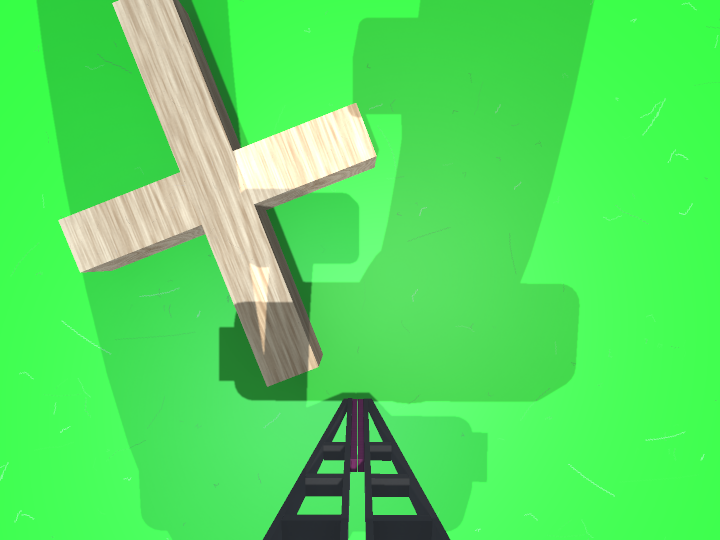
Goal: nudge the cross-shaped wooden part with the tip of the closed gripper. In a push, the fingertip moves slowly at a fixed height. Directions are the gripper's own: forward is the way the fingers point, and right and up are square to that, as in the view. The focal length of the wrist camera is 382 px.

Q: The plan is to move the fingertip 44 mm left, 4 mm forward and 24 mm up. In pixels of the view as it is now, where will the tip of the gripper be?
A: (254, 345)

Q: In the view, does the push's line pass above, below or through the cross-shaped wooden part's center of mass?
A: Below it

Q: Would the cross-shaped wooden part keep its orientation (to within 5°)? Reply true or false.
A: false

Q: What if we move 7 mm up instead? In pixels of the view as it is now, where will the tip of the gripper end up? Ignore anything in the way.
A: (357, 389)
